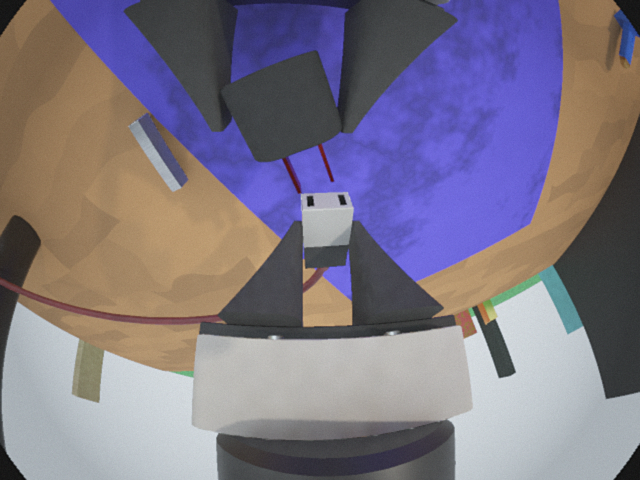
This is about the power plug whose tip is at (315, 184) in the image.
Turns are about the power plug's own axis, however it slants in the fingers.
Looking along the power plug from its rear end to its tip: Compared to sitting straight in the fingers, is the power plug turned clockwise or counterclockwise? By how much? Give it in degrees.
1.7° counterclockwise
